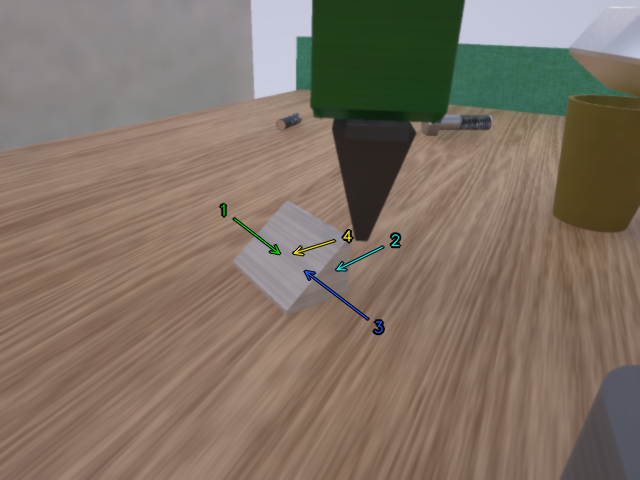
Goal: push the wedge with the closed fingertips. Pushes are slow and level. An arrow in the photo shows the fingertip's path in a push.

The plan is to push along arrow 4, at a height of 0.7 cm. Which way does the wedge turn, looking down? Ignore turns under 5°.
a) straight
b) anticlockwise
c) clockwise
b
